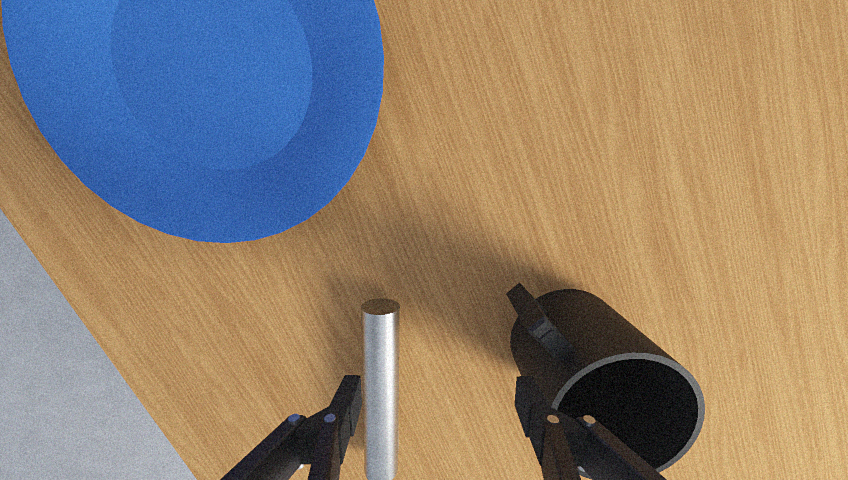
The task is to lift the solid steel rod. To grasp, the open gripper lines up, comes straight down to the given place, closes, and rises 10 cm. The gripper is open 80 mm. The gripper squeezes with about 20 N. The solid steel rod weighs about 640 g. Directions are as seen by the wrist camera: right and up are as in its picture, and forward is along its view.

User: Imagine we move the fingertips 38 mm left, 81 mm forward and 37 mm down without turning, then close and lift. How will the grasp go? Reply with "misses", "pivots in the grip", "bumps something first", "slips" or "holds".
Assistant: holds

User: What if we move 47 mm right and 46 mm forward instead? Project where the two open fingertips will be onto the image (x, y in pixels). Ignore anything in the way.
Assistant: (445, 358) and (568, 359)

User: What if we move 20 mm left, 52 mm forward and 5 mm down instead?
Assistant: (345, 363) and (464, 363)

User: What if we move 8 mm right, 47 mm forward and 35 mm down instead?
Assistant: (387, 411) and (508, 411)

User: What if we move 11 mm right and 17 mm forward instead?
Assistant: (385, 376) and (525, 377)

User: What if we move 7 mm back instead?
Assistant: (359, 395) and (518, 396)

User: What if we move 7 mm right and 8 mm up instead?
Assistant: (374, 374) and (528, 375)

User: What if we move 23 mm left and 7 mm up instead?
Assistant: (317, 376) and (471, 376)

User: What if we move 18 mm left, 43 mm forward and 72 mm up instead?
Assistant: (346, 248) and (470, 248)
